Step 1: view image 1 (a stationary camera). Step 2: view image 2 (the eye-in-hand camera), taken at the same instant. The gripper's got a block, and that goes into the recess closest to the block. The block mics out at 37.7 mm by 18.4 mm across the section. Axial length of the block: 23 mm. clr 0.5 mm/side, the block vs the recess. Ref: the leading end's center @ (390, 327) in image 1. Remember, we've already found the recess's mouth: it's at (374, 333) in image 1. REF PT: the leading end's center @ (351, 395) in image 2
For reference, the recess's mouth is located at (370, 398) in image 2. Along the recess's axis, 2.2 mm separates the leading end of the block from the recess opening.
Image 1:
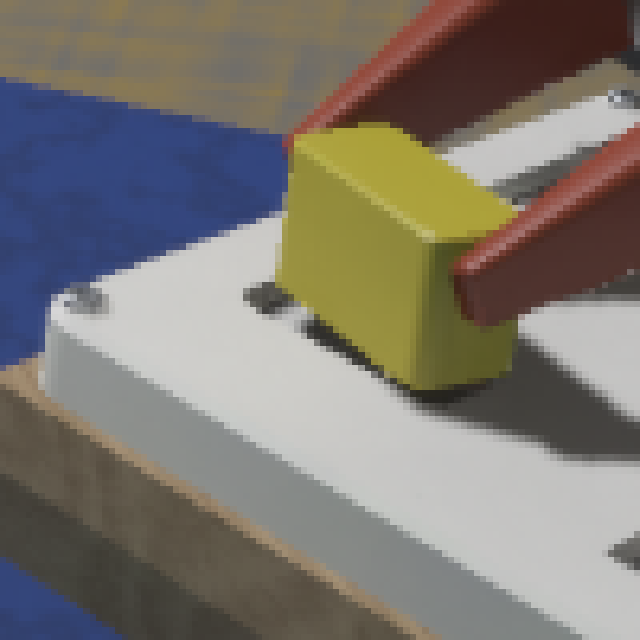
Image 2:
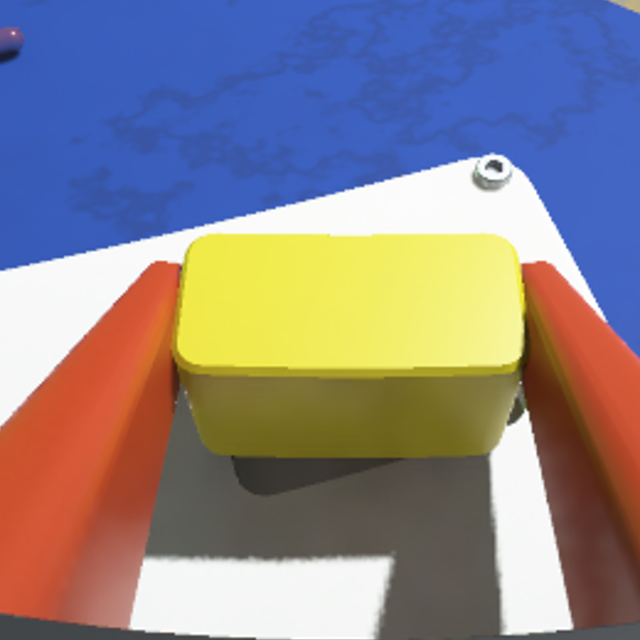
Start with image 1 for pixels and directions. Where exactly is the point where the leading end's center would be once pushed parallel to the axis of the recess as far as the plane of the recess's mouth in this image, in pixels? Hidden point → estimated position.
(387, 341)

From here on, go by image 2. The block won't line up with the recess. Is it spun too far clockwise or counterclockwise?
It's spun 16° too far clockwise.

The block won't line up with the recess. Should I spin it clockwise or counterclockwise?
Spin it 16° counterclockwise.

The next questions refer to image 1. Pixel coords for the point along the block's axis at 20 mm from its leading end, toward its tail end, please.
(409, 199)

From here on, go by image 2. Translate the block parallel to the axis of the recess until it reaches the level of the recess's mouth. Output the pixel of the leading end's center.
(351, 402)

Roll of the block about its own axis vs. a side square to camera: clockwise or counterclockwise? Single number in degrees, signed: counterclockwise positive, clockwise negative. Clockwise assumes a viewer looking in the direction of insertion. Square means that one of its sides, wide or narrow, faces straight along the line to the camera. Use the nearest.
0

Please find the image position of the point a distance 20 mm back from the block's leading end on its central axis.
(351, 314)

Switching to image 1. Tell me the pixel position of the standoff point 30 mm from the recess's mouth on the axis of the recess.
(410, 145)

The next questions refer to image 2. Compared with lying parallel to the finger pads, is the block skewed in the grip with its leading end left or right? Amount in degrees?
0°

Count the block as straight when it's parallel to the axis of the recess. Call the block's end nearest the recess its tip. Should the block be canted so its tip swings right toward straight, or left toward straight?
Right

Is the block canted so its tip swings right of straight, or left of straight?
Left

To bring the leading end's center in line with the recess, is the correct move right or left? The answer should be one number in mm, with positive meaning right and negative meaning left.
2.5

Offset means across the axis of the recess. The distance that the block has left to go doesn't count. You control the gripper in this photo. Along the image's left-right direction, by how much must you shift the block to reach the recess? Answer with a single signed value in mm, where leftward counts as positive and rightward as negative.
-2.5 mm

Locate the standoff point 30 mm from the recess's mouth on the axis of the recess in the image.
(362, 272)

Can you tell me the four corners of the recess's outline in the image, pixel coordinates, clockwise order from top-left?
(211, 372), (482, 299), (536, 416), (242, 502)

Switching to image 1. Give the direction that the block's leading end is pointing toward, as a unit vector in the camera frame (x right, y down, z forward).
[-0.13, 0.94, 0.30]

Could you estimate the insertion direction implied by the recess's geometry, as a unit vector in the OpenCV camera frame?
[-0.16, 0.93, 0.33]
